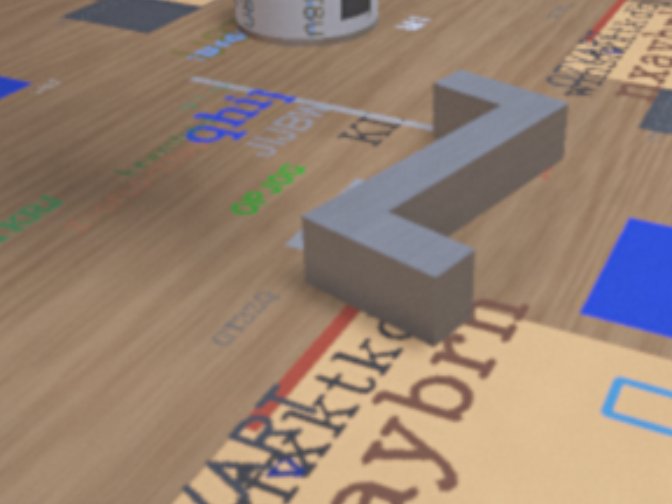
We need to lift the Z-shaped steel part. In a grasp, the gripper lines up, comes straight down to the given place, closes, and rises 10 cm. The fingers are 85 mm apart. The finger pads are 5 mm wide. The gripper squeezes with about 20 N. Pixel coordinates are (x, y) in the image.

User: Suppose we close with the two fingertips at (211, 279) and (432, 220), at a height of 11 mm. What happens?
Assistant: A finger hits the Z-shaped steel part on the way in.
